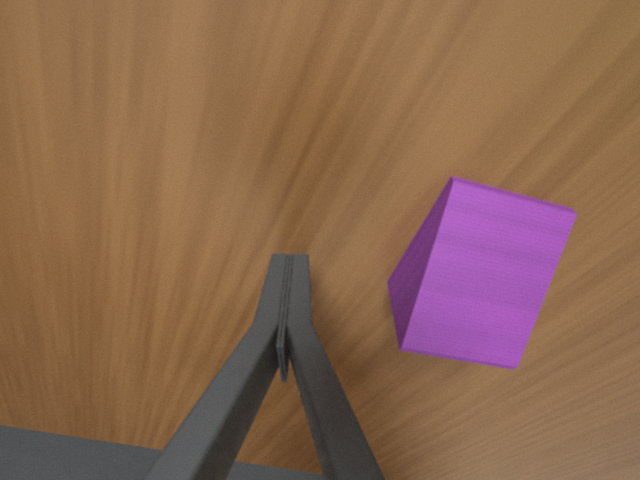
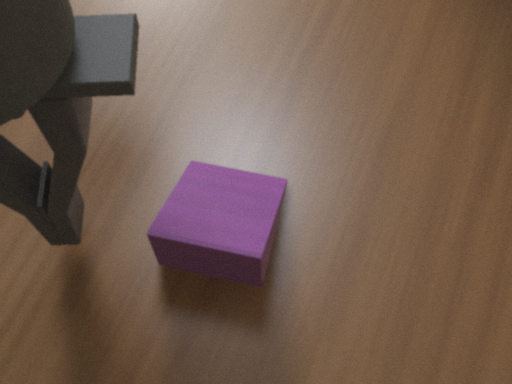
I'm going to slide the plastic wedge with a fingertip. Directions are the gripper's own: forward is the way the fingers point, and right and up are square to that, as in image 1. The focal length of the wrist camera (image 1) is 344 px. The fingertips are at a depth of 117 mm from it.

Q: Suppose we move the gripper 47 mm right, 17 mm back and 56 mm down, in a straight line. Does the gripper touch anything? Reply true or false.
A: false

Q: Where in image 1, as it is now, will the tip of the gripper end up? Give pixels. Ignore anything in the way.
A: (409, 400)

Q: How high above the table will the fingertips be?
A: 27 mm

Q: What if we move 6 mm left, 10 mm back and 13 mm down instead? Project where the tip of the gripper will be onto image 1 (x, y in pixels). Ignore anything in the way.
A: (274, 321)

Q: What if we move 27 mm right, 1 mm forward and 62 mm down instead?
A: (356, 367)

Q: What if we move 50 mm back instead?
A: (275, 431)

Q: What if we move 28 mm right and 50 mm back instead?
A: (396, 435)
